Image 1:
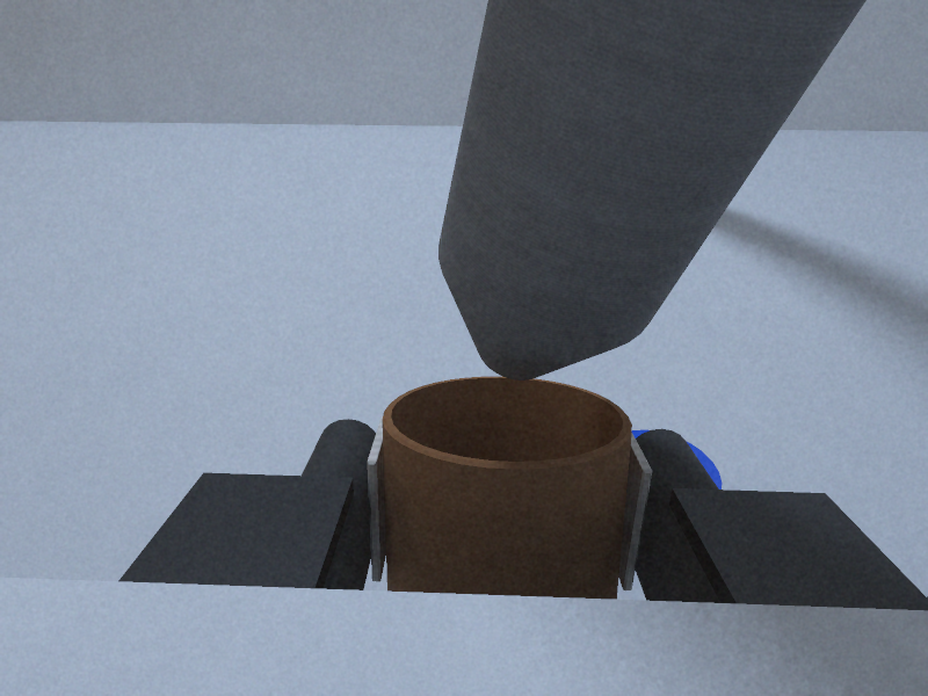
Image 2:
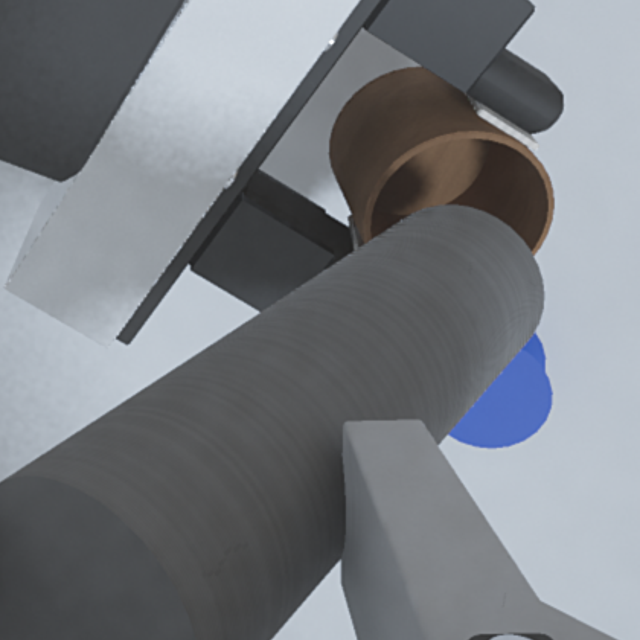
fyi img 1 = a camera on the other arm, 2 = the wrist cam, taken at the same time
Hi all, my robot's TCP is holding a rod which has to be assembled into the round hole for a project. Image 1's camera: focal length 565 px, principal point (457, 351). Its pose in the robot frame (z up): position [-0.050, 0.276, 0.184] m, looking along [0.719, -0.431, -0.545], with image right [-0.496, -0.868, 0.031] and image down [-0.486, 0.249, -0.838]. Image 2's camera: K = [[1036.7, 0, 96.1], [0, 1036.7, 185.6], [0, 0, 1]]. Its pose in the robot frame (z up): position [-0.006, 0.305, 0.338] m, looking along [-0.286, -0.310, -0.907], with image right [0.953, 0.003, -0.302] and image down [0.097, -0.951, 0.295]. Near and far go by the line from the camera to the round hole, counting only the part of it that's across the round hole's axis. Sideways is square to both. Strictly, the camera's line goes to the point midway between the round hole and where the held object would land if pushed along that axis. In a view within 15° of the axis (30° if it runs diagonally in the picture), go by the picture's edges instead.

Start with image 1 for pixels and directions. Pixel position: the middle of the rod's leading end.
(514, 349)

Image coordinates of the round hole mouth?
(505, 411)

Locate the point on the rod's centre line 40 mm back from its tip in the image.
(610, 118)

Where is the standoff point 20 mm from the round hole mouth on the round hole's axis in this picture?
(508, 284)

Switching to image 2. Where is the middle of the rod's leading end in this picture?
(488, 257)

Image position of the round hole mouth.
(458, 218)

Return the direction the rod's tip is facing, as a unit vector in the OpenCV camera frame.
[0.61, -0.23, 0.76]

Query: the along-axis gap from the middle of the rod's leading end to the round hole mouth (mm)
8.7 mm

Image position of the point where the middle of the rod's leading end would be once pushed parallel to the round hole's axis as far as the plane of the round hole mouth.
(474, 236)

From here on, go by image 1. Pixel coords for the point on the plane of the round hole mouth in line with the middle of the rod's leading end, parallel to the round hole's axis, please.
(512, 400)

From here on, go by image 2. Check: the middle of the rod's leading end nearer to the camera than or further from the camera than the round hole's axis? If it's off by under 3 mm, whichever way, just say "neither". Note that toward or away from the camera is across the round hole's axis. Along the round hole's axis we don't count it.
Further

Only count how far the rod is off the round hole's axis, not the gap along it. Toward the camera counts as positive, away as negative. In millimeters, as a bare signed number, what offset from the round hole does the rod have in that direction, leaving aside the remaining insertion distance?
-5.5

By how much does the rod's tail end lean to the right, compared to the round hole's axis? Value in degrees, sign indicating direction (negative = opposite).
-24

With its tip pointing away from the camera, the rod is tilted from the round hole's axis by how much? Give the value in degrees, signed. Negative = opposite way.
30
